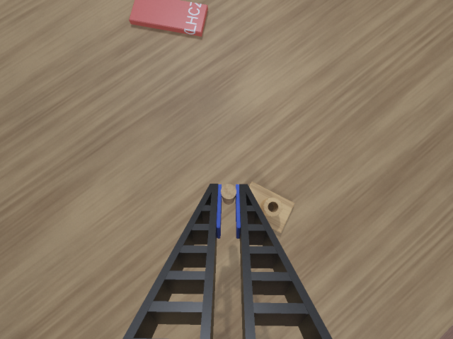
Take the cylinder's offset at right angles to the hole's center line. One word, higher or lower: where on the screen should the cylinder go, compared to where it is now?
lower

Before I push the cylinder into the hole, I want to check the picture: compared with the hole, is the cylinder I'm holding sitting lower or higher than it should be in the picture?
higher

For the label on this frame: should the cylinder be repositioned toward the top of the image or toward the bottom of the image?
Bottom

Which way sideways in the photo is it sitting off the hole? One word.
left

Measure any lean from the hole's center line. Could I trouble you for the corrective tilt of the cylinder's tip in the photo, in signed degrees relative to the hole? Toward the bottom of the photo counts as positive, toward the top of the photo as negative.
-3°

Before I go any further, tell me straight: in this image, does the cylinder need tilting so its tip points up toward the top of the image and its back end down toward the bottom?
Yes
